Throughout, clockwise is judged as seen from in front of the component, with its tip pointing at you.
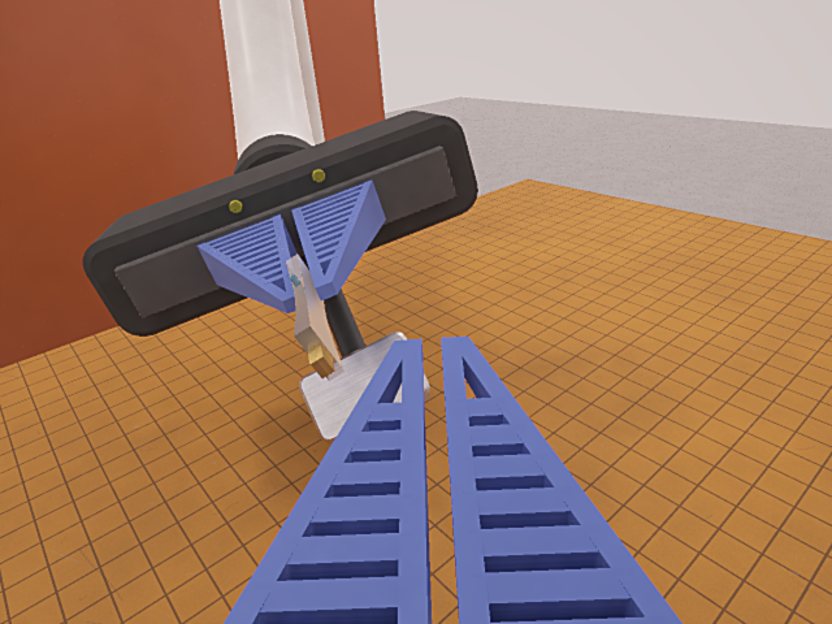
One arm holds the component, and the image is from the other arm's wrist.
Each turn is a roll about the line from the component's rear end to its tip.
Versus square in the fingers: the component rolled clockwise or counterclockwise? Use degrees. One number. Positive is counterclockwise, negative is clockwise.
12

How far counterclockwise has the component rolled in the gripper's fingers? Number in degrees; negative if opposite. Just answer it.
12

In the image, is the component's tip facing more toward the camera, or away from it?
toward
